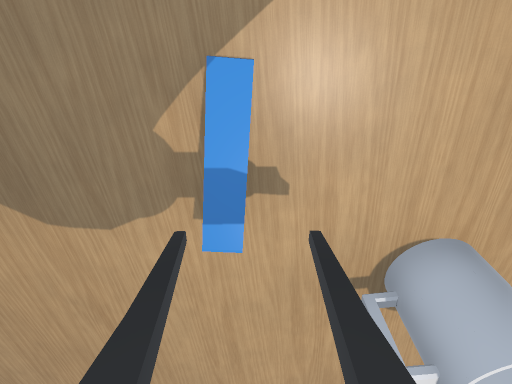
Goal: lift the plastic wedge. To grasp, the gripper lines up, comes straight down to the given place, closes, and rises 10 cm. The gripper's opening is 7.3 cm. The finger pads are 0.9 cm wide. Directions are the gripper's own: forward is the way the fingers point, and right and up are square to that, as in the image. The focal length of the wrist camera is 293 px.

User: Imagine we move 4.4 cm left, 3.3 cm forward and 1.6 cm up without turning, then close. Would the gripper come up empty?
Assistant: Yes.

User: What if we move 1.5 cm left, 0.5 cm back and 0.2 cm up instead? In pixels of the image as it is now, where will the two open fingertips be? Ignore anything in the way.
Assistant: (157, 238) and (285, 237)

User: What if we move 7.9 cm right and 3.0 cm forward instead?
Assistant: (309, 207) and (413, 206)
